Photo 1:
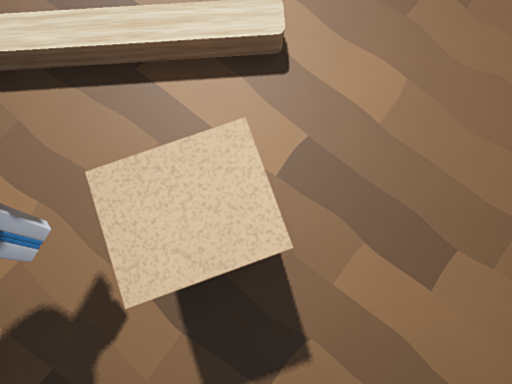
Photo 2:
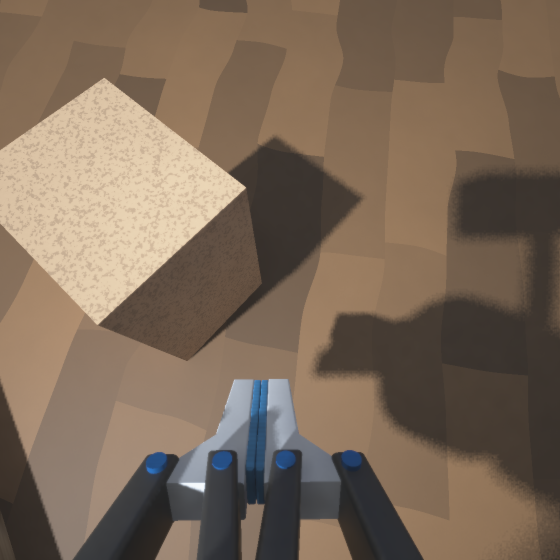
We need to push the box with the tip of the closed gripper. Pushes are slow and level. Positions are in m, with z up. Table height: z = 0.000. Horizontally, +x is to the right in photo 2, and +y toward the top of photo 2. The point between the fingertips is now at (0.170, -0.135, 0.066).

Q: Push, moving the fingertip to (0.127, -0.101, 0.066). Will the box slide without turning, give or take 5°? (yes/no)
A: no

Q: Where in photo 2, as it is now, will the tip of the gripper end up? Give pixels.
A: (145, 298)

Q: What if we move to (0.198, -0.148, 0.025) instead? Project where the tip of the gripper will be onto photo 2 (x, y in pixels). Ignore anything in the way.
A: (330, 428)

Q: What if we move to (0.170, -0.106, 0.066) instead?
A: (263, 310)

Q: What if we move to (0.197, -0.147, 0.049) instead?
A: (337, 429)

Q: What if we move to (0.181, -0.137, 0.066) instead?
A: (295, 403)

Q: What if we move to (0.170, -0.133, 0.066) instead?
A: (262, 388)

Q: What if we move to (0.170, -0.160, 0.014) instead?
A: (267, 455)

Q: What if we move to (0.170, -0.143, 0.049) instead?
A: (264, 418)

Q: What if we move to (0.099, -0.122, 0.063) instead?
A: (61, 355)
